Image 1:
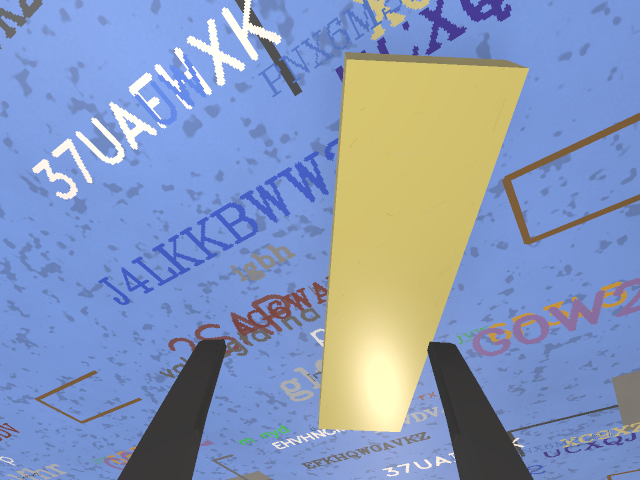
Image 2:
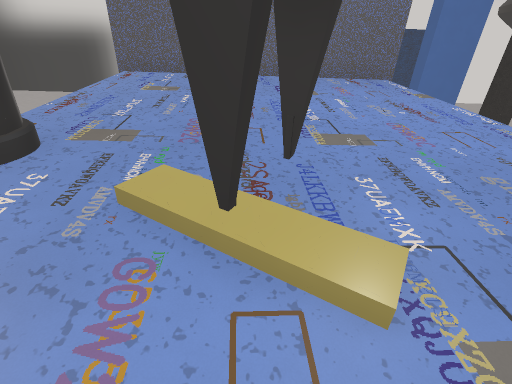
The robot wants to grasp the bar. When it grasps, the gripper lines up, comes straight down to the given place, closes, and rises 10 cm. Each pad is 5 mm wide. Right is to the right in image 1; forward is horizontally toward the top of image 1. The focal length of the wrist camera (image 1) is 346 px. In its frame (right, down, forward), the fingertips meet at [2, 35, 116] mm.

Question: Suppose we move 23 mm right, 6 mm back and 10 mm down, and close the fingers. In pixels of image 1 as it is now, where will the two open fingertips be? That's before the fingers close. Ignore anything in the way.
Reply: [297, 332] and [482, 335]

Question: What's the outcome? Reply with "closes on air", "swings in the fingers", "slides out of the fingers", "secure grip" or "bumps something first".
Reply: closes on air

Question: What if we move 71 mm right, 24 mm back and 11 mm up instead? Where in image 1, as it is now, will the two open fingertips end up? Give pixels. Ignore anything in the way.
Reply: [431, 417] and [629, 421]
